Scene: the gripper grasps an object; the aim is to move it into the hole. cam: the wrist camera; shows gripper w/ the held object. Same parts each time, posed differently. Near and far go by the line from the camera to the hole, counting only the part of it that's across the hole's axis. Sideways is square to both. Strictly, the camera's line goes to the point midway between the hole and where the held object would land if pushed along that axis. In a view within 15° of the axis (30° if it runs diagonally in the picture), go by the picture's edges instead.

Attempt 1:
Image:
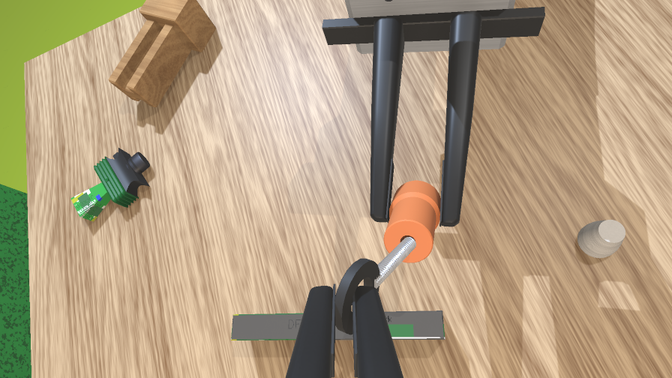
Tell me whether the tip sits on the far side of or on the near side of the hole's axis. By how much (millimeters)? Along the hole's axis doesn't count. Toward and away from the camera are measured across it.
2 mm to the near side
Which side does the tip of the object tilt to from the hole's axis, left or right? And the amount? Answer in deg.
18° right
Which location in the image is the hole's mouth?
[407, 242]
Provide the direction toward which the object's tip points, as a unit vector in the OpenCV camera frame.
[0.56, -0.32, 0.77]
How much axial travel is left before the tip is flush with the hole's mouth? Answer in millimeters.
3 mm

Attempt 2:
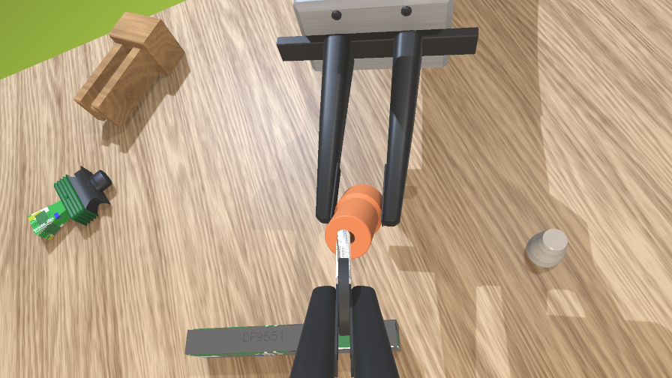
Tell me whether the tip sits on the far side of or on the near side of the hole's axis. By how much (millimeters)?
2 mm to the near side
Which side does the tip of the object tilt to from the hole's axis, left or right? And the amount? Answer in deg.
13° left
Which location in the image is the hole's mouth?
[347, 237]
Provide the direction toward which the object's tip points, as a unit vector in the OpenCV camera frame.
[0.01, -0.38, 0.92]
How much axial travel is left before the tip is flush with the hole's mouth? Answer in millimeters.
3 mm

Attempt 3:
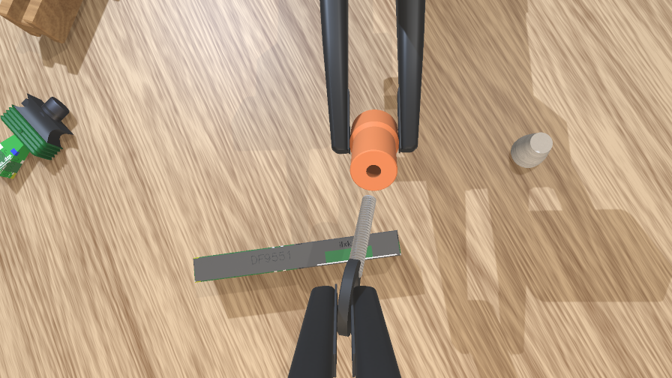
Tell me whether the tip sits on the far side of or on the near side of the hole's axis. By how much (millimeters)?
1 mm to the far side
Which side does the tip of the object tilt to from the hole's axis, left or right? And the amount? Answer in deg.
8° right
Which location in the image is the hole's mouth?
[373, 171]
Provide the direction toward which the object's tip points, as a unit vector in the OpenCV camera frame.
[0.21, -0.76, 0.61]
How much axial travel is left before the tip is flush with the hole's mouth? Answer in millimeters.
18 mm

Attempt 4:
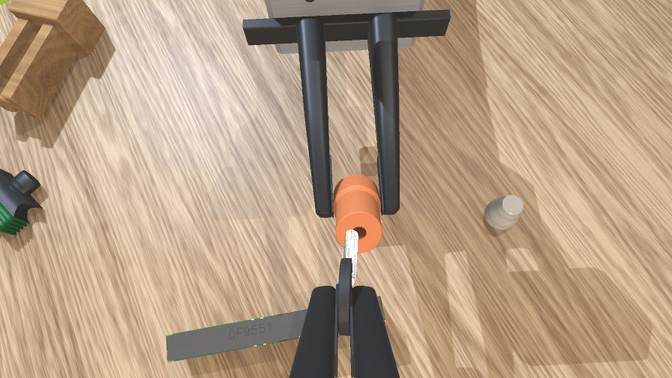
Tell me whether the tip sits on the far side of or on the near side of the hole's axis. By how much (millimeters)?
2 mm to the near side
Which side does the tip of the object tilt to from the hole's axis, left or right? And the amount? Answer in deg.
4° right
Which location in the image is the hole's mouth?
[359, 233]
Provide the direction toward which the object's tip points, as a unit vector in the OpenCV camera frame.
[0.08, -0.38, 0.92]
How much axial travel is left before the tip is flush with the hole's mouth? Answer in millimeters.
5 mm

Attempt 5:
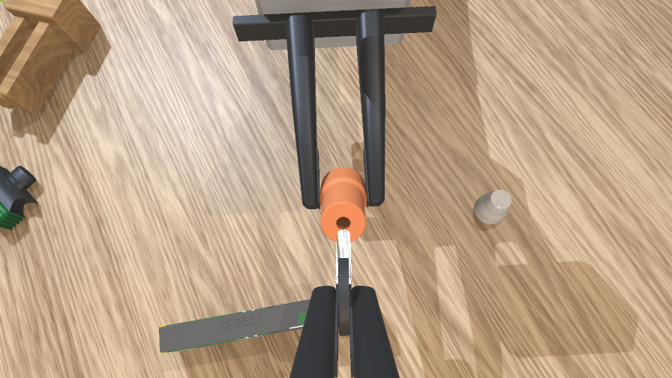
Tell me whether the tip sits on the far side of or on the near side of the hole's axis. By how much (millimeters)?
0 mm
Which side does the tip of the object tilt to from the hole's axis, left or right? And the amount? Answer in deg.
0°
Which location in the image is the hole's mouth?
[343, 223]
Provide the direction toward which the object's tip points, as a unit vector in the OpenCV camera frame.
[0.01, -0.38, 0.92]
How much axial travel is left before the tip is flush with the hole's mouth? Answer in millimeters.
9 mm

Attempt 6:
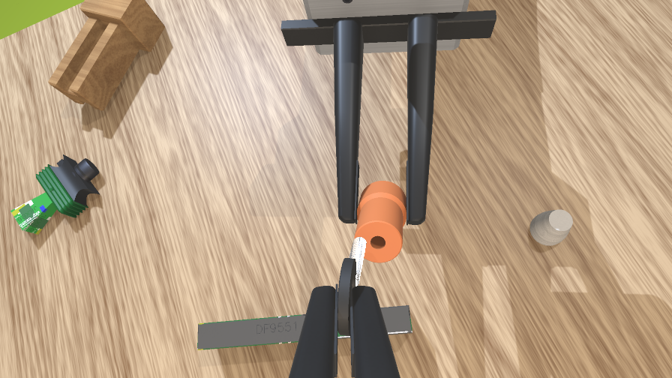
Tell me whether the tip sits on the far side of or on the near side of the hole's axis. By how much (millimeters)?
1 mm to the far side
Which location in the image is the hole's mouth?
[377, 242]
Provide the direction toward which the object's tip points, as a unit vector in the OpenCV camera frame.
[0.15, -0.30, 0.94]
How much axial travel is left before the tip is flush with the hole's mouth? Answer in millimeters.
1 mm
